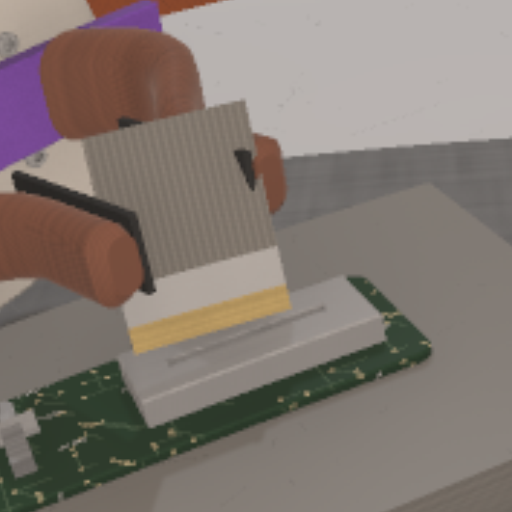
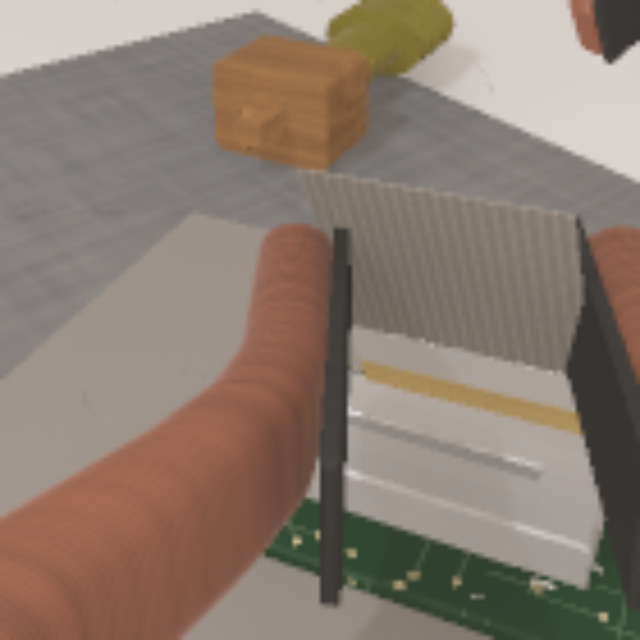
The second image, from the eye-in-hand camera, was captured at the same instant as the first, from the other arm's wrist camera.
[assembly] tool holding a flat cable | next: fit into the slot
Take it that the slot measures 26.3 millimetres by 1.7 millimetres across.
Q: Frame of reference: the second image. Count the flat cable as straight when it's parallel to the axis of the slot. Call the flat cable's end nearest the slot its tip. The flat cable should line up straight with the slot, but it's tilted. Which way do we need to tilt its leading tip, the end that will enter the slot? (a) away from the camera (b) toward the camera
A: b

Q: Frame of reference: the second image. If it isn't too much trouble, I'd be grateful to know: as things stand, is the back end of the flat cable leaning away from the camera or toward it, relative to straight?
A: Toward

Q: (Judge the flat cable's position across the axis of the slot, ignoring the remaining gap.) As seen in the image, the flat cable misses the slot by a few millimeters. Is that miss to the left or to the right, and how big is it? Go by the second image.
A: To the right, 6.1 mm

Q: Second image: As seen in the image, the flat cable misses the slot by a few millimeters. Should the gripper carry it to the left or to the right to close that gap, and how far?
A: To the left, 6.1 mm

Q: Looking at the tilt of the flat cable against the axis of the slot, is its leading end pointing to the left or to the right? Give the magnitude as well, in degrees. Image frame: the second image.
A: 9° right

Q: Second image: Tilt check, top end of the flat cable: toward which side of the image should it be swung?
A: Right

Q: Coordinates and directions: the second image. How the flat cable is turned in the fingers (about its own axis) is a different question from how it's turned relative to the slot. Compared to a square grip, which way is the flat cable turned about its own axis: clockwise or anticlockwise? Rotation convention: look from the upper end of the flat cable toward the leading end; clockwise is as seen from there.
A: Clockwise
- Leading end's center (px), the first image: [213, 330]
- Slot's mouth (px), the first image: [247, 333]
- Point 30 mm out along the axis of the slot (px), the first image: [212, 159]
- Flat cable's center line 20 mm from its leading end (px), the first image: [183, 202]
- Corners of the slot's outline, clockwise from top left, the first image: [167, 359], [322, 304], [326, 308], [170, 364]
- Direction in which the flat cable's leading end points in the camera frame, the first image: [0.19, 0.92, 0.35]
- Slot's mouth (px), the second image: [417, 437]
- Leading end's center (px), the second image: [476, 406]
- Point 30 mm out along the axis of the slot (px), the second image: [424, 184]
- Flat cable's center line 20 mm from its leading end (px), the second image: [450, 285]
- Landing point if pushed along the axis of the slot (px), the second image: [475, 437]
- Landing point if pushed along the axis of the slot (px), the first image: [218, 352]

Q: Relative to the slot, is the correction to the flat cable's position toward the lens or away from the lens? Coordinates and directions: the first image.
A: Away from the lens

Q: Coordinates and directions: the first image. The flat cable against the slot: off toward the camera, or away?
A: toward the camera

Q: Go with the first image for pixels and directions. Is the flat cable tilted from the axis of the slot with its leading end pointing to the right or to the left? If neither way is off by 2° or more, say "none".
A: none

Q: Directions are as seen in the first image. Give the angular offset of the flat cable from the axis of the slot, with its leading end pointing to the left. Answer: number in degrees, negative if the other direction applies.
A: -1
